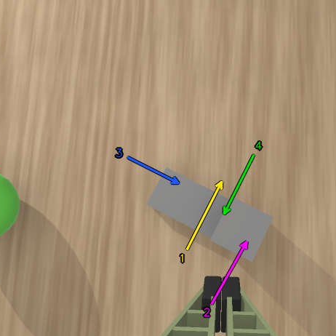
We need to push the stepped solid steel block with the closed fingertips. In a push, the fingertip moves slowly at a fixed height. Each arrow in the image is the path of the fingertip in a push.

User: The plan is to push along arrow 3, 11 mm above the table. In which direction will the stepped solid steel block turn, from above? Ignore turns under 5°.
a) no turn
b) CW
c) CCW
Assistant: a
